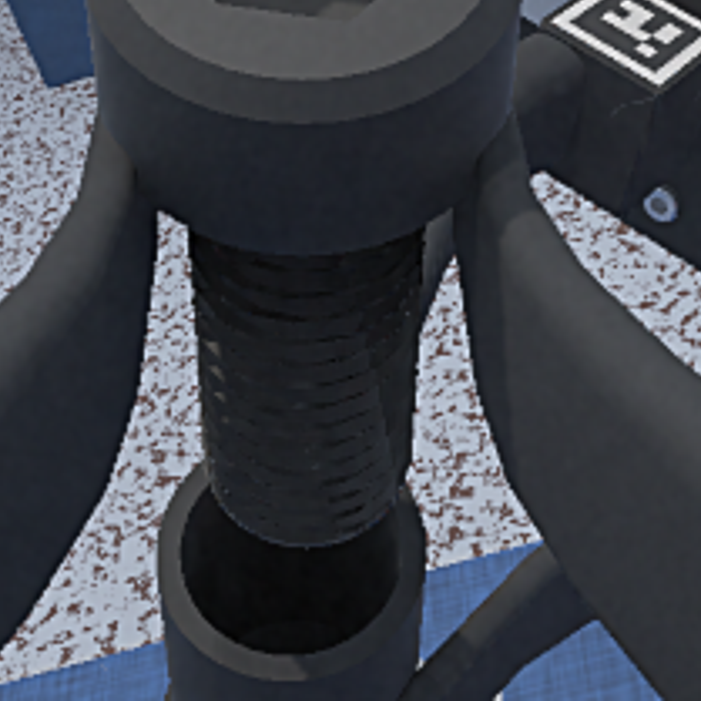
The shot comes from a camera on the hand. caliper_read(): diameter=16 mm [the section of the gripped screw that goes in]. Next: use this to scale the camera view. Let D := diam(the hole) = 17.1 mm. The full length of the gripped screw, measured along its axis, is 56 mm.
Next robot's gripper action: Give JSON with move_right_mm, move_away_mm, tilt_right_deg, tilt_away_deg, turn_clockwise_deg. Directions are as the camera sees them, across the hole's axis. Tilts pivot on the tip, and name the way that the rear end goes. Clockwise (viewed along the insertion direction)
{"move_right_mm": -1.3, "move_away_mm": -3.6, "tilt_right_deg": 0, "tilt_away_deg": 0, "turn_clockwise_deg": 0}
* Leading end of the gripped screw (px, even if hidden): (307, 455)
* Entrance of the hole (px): (291, 547)
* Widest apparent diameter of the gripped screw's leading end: 192 px
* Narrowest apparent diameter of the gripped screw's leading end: 172 px
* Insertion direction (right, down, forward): [-0.03, 0.72, 0.70]
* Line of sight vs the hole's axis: 27°
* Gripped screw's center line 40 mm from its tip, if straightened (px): (306, 116)
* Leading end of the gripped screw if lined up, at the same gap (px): (290, 499)
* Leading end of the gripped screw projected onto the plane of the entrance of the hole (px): (308, 504)
